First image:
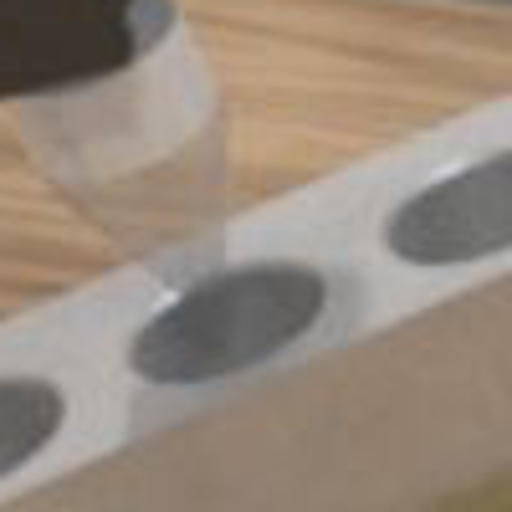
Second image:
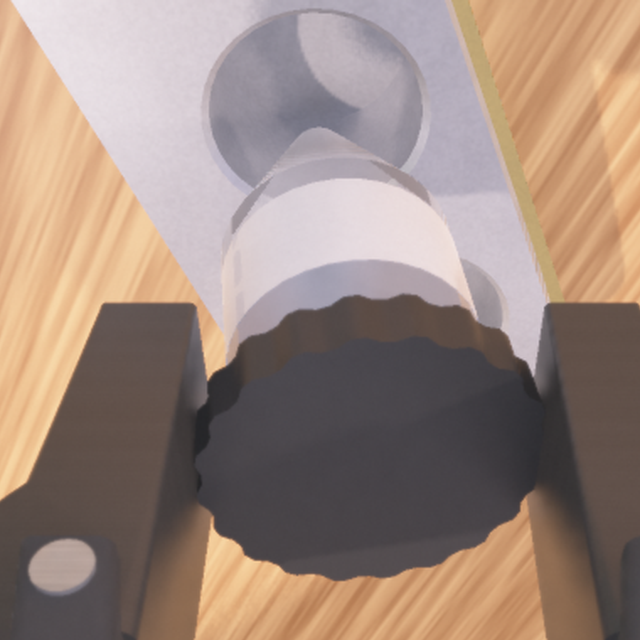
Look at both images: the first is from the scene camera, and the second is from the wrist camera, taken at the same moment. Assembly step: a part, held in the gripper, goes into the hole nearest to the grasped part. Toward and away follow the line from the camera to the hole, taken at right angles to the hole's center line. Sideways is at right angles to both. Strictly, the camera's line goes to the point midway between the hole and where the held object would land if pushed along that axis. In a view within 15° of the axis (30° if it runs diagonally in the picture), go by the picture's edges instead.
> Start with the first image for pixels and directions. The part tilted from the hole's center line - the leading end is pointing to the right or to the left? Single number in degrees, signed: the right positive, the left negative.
1

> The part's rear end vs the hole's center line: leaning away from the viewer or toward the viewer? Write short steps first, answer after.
Leading end at (203, 285)
30 mm back along its center line: (122, 117)
If it were straight, that would be at (123, 109)
The difference has a component of 6.1 px toward the viewer
At about 3.04 px/mm, that's 6.1 / 3.04 = 2.0 mm
Its rear end leans asin(2.0 / 30) = 4° that way, so its leading end points away from the viewer
So: Toward

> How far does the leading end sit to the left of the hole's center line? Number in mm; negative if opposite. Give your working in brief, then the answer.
Leading end at (203, 285), hole at (225, 320)
Gap along the axis ≈ 6.5 mm
Pushed straight in, it lands at (219, 321)
Its miss has a component of 5.5 px to the left
Scale that way ≈ 6.87 px/mm
Offset = 5.5 / 6.87 = 0.8 mm
So: 0.8
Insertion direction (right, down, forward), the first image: [0.25, 0.75, 0.61]
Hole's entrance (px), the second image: (316, 120)
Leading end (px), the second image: (317, 150)
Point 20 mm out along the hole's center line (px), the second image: (320, 200)
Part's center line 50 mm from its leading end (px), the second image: (363, 407)
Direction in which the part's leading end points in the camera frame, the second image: [-0.13, -0.69, 0.71]
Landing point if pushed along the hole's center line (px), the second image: (316, 125)
